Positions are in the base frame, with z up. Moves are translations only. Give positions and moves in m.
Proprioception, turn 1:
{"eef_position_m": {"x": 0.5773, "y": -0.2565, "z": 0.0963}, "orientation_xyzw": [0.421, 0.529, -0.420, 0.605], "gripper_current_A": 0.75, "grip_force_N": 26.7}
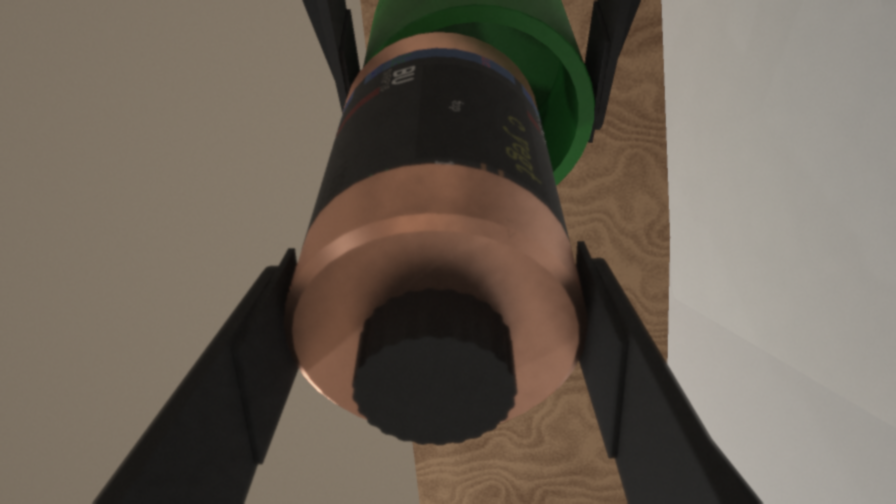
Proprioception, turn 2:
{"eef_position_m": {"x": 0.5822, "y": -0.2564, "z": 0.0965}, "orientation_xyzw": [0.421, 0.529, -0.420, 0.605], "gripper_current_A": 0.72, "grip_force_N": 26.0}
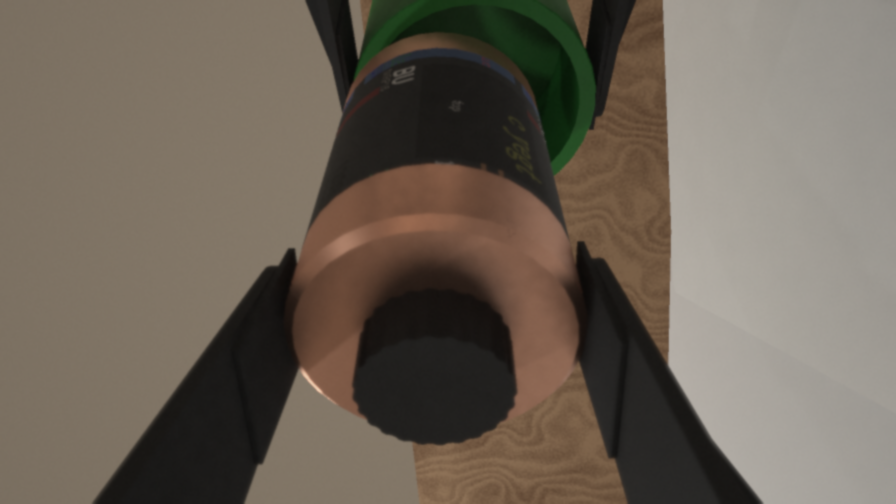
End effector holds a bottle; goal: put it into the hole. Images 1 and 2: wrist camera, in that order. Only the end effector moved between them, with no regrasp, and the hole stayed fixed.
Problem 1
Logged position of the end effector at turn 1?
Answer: {"x": 0.5773, "y": -0.2565, "z": 0.0963}
